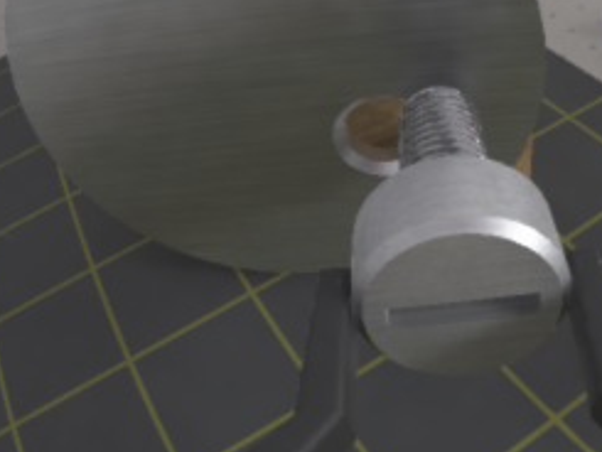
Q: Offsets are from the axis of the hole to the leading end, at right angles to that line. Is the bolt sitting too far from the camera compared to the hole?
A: No
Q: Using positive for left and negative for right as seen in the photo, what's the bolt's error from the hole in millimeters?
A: -10.9 mm
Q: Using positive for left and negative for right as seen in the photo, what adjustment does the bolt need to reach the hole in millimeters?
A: +10.9 mm
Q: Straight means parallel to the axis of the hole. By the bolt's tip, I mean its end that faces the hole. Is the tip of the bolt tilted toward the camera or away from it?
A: away
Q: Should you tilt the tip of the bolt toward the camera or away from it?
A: toward
